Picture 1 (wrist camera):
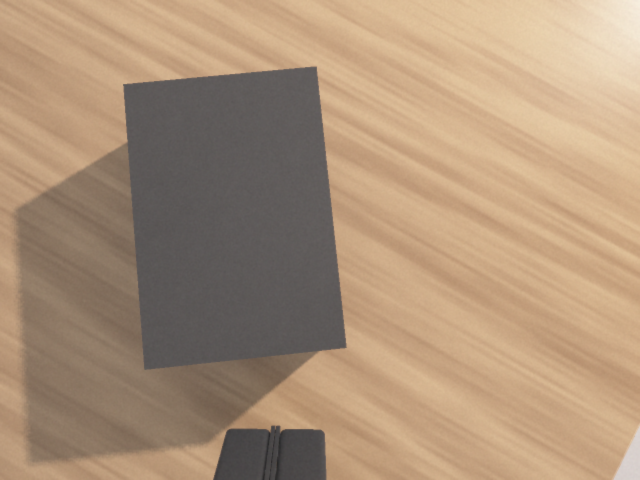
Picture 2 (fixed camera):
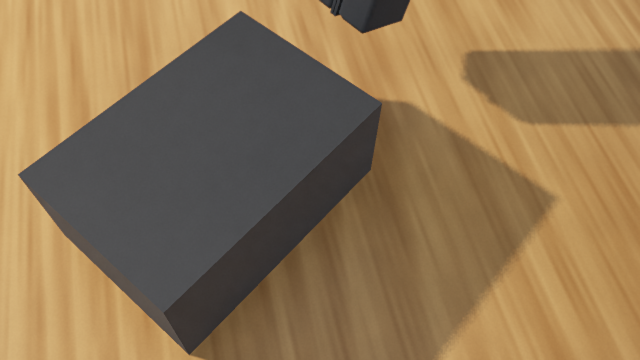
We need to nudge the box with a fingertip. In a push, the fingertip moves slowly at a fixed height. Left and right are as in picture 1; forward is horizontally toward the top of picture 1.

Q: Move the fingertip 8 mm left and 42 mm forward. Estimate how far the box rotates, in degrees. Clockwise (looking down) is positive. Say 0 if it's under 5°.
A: 0

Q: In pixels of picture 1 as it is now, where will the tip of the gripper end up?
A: (252, 320)

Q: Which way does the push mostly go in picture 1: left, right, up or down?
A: up
